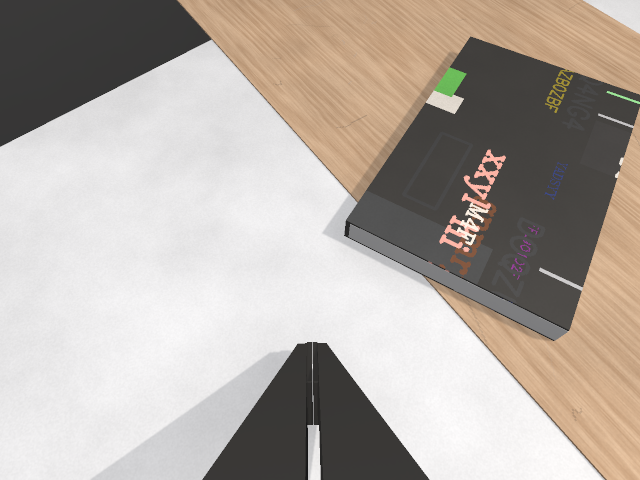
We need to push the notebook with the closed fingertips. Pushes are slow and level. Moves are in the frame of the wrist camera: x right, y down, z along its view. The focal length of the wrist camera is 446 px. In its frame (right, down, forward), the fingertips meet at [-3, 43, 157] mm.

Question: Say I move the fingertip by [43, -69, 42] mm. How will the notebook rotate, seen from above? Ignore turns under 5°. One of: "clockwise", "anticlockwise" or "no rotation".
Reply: clockwise
